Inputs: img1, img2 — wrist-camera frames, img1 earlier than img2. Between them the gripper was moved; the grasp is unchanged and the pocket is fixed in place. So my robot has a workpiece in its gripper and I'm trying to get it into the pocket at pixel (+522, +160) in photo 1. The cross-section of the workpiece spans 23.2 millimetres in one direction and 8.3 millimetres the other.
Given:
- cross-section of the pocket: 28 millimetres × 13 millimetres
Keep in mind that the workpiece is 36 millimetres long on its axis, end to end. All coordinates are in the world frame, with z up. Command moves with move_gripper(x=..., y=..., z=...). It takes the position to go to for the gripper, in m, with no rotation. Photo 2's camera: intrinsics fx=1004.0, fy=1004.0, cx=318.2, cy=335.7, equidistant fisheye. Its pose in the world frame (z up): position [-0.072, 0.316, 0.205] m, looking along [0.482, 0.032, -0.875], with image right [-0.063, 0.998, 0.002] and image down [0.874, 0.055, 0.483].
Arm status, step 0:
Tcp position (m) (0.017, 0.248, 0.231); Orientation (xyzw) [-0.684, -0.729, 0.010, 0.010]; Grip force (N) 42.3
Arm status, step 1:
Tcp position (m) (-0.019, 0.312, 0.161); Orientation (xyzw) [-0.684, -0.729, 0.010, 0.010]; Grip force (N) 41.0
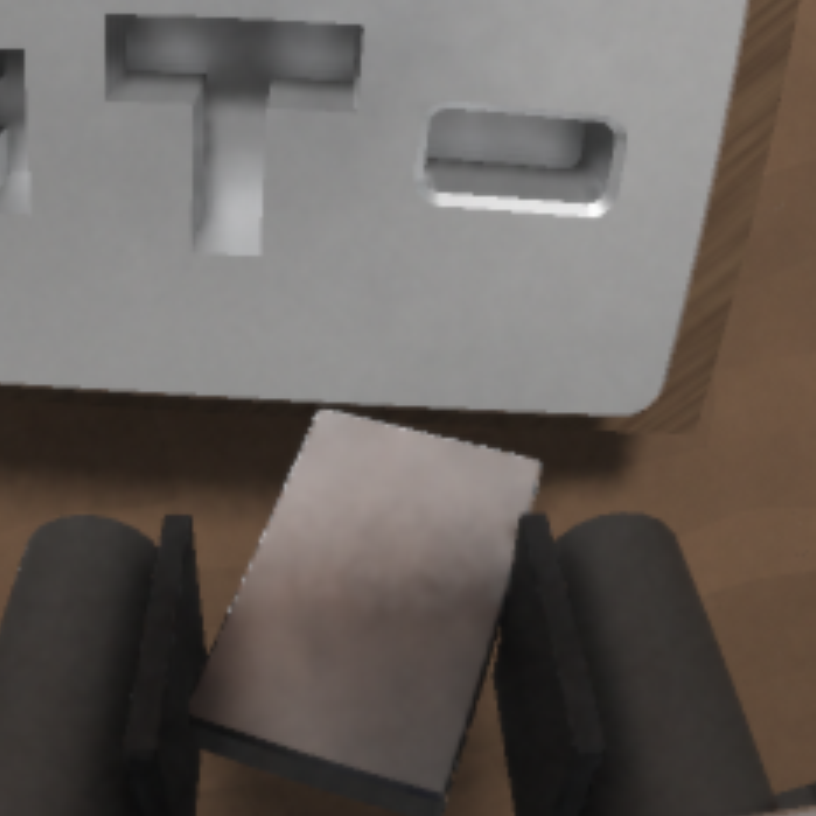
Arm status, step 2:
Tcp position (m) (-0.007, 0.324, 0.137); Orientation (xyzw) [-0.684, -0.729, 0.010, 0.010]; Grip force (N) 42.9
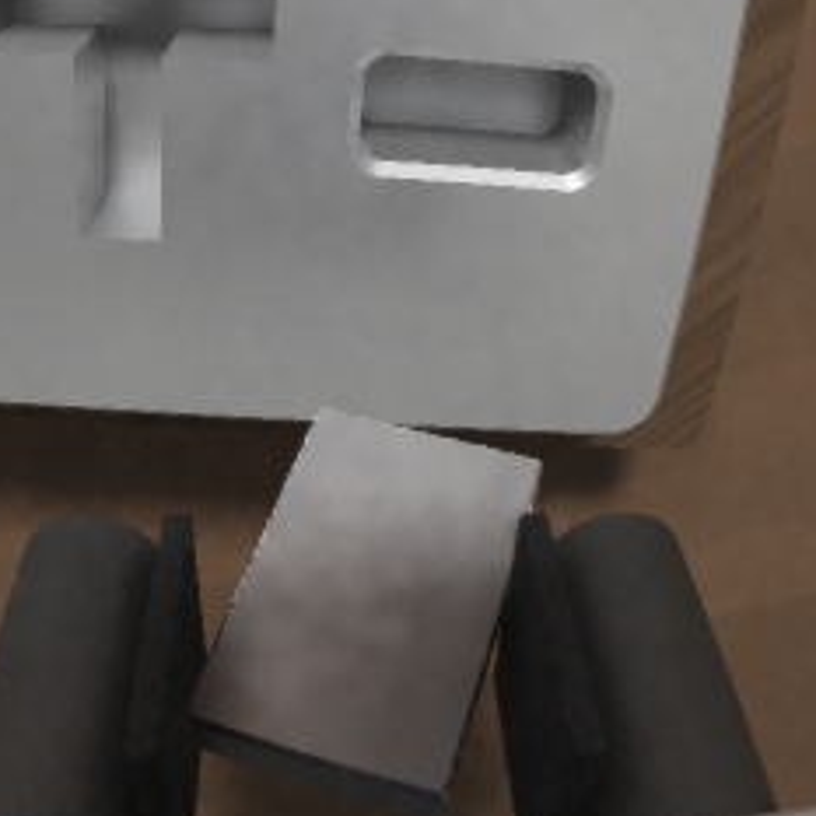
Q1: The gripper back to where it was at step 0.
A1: move_gripper(x=0.017, y=0.248, z=0.231)
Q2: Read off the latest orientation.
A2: [-0.684, -0.729, 0.010, 0.010]
